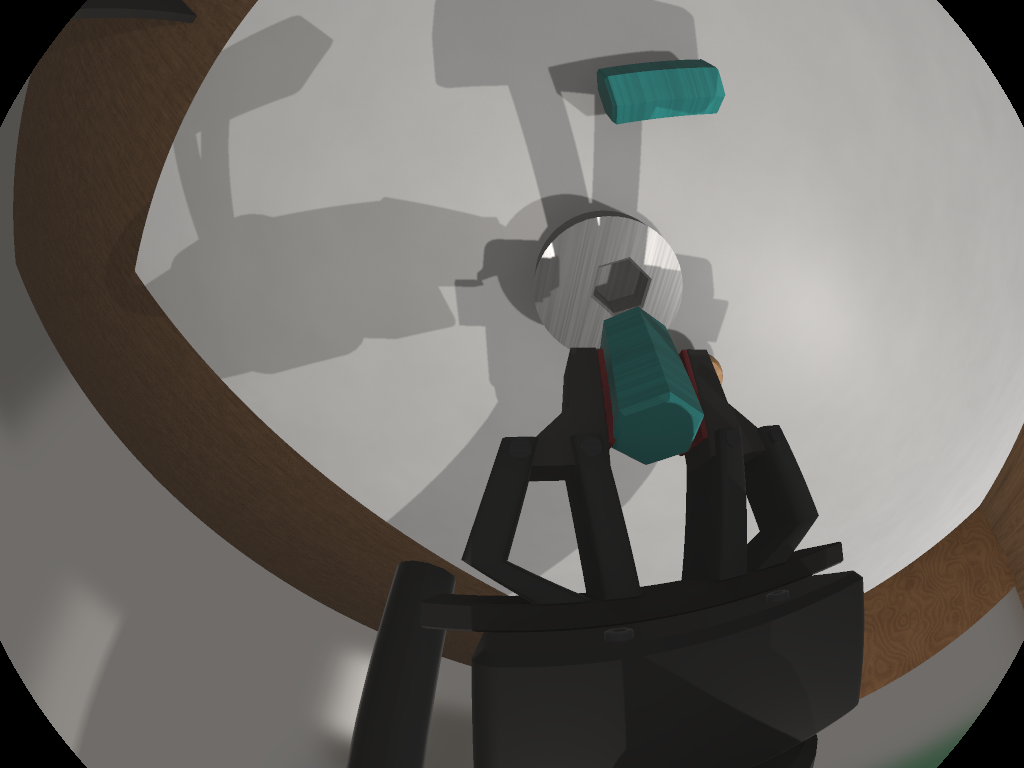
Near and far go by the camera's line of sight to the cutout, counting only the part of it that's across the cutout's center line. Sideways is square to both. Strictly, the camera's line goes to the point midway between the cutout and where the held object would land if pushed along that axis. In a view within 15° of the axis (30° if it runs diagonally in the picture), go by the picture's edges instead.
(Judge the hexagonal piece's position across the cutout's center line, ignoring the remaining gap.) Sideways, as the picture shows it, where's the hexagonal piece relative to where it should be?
Too far left
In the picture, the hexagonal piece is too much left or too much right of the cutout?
Too much left
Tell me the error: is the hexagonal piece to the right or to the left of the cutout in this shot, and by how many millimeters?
To the left, 4.4 millimeters
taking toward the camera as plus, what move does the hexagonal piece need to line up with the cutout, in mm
+4.1 mm
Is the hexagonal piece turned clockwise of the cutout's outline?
No.
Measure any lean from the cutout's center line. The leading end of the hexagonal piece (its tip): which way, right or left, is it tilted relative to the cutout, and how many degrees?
Right, 3°
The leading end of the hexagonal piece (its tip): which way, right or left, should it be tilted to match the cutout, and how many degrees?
Left, 3°
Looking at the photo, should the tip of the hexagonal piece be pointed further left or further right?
It should be pointed further left.
